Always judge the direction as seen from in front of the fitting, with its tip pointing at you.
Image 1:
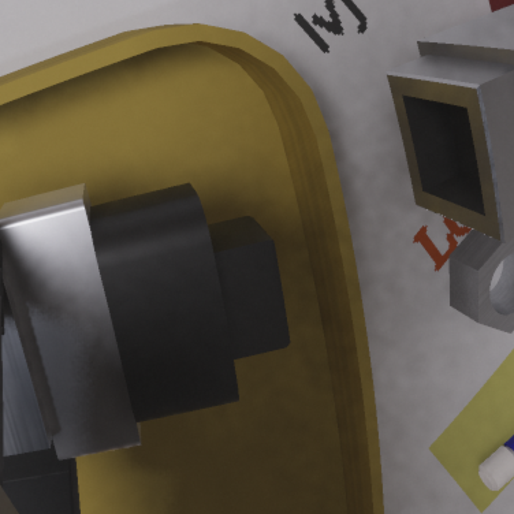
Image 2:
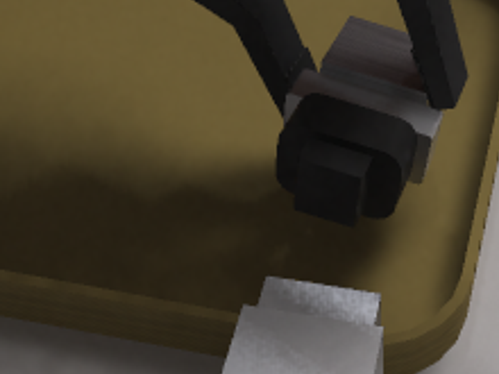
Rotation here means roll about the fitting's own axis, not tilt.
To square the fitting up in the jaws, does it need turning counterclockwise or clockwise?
Counterclockwise
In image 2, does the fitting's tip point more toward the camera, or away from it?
Toward
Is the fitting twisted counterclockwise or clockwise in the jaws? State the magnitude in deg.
Clockwise, 30°
